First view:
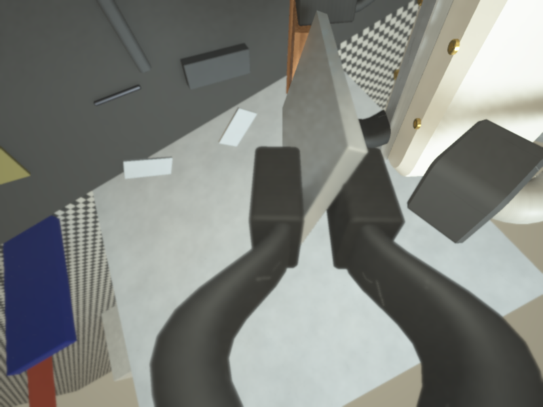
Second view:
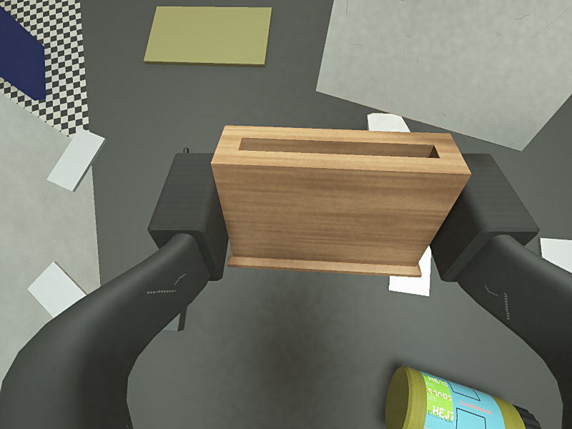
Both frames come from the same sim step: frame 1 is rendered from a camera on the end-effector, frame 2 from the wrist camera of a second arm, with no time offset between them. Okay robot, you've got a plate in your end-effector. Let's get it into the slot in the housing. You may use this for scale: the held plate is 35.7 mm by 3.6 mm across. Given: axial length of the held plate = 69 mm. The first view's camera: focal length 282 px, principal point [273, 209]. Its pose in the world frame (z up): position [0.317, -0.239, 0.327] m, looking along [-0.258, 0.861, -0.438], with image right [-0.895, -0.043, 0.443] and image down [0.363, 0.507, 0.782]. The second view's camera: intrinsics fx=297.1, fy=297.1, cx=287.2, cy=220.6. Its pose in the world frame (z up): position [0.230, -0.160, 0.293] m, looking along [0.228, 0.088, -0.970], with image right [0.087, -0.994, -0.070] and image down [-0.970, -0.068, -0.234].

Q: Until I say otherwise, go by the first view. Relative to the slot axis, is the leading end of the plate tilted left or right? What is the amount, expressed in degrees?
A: left, 1°
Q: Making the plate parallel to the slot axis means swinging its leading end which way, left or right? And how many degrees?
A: right, 1°
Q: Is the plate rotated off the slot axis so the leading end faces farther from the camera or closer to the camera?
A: farther
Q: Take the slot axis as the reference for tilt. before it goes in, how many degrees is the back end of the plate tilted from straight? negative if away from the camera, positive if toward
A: +7°
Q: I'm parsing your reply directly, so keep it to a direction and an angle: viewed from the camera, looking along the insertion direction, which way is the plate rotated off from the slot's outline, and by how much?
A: clockwise 16°
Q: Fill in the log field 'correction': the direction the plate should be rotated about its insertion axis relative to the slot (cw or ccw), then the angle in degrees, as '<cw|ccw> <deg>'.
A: ccw 16
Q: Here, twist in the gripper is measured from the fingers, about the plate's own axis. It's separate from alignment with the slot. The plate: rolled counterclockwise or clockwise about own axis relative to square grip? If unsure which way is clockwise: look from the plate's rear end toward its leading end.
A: clockwise
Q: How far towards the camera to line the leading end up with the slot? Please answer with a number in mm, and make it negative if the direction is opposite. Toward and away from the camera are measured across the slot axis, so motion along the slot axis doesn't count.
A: -13.3
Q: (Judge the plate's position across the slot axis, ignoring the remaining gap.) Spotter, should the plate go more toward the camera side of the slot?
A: No
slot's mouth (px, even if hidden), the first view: [306, 89]
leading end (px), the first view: [301, 66]
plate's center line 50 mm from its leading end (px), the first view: [310, 155]
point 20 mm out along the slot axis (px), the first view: [307, 122]
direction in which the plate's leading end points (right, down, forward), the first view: [0.02, -0.78, 0.63]
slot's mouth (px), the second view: [337, 147]
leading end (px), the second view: [414, 115]
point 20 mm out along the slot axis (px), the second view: [356, 21]
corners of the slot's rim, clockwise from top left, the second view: [241, 137], [434, 144], [440, 158], [238, 150]
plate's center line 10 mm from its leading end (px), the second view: [443, 55]
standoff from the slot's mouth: 5.1 mm
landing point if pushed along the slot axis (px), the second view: [405, 140]
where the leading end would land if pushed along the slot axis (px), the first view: [301, 58]
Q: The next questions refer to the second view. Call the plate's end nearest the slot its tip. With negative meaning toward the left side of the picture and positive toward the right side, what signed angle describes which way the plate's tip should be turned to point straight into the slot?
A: +7°
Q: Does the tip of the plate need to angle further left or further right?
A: Further right
